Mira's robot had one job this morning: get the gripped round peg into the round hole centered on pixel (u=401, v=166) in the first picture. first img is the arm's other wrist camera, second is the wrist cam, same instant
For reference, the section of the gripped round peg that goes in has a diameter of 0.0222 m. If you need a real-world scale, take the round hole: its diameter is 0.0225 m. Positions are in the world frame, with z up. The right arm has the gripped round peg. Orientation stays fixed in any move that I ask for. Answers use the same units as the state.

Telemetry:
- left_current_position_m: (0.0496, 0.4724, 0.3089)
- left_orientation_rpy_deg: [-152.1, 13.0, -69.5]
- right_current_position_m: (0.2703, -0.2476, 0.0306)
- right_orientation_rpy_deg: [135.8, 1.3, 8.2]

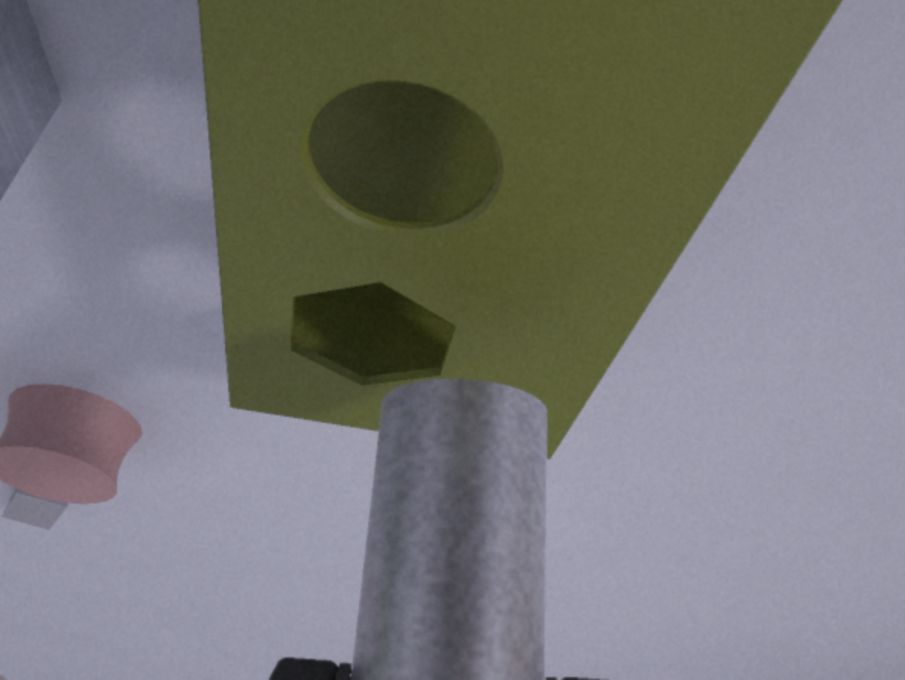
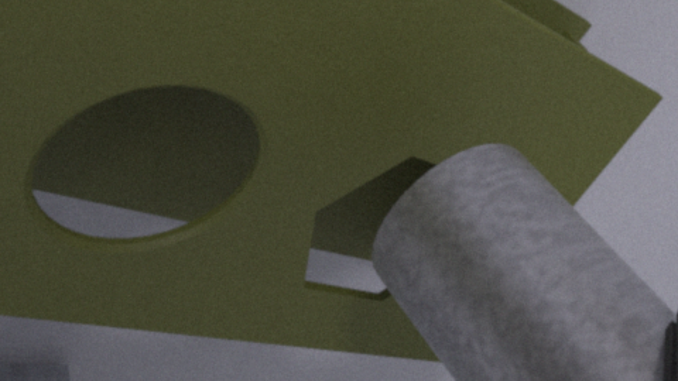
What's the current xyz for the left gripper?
(0.0496, 0.4724, 0.3089)
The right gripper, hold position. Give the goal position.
(0.2703, -0.2476, 0.0306)
